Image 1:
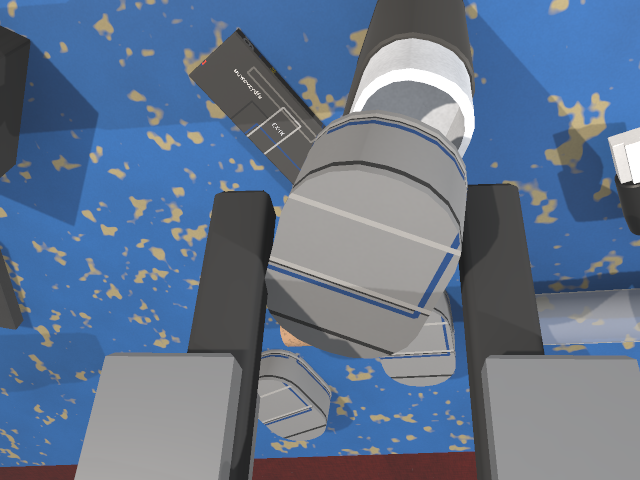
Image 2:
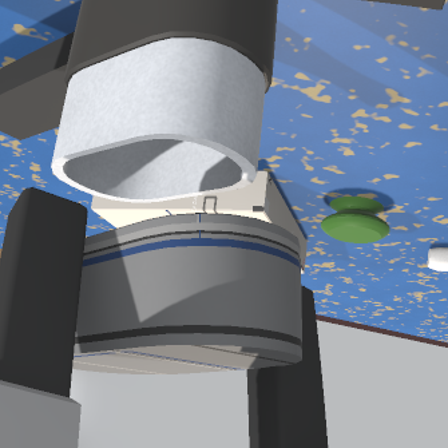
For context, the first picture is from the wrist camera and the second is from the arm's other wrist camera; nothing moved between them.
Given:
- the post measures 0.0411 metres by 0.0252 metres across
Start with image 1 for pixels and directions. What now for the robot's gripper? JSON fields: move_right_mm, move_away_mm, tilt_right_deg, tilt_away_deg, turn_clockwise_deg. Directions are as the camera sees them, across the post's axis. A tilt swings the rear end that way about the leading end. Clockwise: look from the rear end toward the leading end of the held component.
{"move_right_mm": 4.0, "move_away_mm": -4.3, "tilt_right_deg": 5, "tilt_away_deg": -5, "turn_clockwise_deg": 2}
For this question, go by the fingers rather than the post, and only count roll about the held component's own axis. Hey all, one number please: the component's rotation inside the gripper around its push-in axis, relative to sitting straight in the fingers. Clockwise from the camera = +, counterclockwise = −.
19°
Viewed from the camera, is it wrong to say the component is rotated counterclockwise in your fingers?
Yes
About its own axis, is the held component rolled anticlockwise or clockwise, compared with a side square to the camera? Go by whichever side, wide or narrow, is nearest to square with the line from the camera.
clockwise
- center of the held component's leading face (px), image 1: (371, 211)
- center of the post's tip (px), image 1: (397, 159)
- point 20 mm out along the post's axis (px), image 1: (392, 210)
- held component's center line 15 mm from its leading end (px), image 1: (357, 261)
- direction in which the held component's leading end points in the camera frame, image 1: [0.24, -0.65, 0.72]
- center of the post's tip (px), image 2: (149, 172)
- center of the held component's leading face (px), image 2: (169, 252)
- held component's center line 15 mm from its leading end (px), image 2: (167, 337)
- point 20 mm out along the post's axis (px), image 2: (132, 278)
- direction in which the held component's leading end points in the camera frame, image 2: [0.04, -0.98, 0.21]
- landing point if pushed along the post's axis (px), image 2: (180, 174)
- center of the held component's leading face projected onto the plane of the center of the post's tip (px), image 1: (377, 175)
